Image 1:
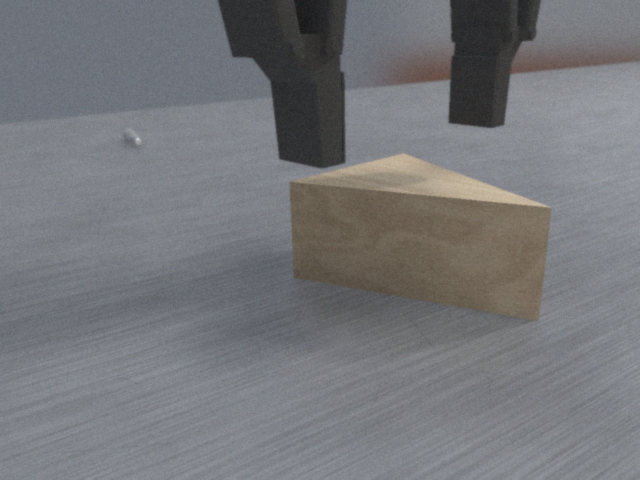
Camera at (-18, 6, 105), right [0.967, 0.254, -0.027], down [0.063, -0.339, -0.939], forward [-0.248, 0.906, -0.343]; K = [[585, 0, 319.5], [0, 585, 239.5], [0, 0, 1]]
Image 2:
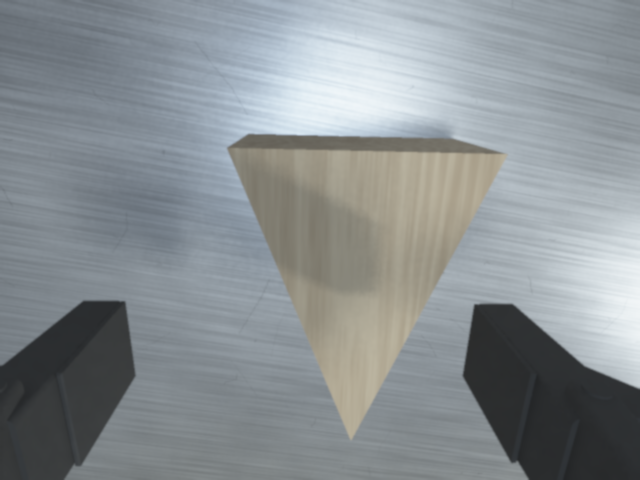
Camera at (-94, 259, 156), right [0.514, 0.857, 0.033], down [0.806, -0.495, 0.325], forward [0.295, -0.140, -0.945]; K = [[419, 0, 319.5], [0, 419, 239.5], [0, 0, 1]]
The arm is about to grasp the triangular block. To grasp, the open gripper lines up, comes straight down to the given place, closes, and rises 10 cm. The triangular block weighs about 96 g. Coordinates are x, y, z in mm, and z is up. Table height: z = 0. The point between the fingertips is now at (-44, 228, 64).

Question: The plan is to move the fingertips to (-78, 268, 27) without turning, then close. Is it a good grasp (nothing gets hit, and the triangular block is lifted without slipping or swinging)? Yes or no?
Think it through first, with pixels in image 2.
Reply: Open fingertips: (215, 123) and (498, 130)
Their height above the table: 27 mm
Way in: clear.
The fingers overlap it by 17 mm from their tips.
Width at the pads: 74 mm
Once gripped, the pads press on it head-on.
Weight: about 96 g
Center of mass: (353, 239), 31 mm horizontally from the middle of where it's gripped
The pads can hold that.
Answer: Yes

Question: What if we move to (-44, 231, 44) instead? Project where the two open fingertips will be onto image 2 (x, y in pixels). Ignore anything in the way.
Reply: (165, 297) and (452, 299)

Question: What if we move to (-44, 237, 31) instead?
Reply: (193, 270) and (455, 273)

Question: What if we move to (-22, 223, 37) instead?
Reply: (196, 349) and (453, 350)

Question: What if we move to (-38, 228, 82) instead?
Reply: (117, 405) and (507, 404)

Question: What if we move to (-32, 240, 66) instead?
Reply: (198, 356) and (532, 357)

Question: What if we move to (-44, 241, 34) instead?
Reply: (202, 267) and (470, 270)

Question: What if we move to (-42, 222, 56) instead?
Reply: (131, 340) and (442, 342)
